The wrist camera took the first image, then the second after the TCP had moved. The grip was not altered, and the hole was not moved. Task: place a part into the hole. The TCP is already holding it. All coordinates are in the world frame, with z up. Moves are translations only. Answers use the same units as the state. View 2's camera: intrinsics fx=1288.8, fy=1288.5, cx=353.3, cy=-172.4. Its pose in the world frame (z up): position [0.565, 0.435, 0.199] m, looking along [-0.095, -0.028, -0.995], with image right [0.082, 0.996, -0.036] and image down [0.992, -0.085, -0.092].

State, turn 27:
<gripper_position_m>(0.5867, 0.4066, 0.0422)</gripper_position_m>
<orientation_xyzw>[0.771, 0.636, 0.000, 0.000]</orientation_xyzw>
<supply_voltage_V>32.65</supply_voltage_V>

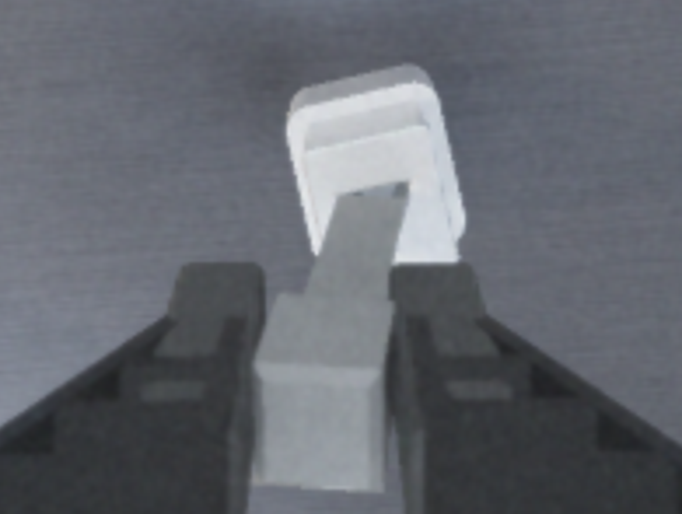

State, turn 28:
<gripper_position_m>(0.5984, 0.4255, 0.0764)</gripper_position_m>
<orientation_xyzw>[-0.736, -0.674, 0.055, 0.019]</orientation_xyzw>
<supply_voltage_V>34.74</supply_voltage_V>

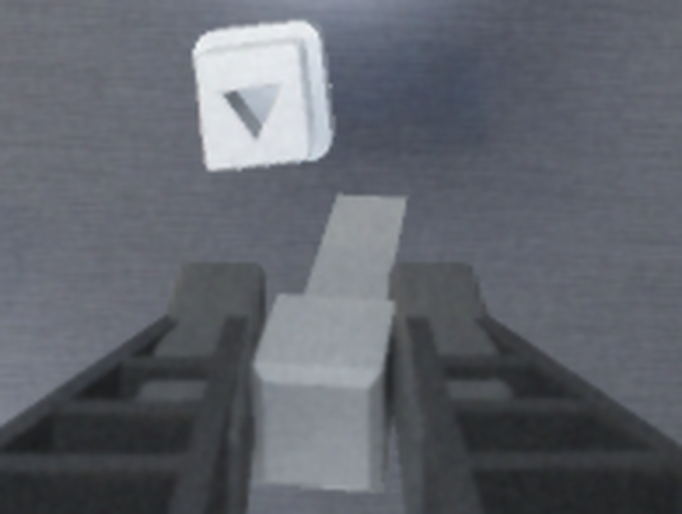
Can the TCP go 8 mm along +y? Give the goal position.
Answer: (0.5984, 0.4335, 0.0764)
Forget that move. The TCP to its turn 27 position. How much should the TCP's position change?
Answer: (-0.0117, -0.0189, -0.0342)
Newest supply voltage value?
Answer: 34.74 V
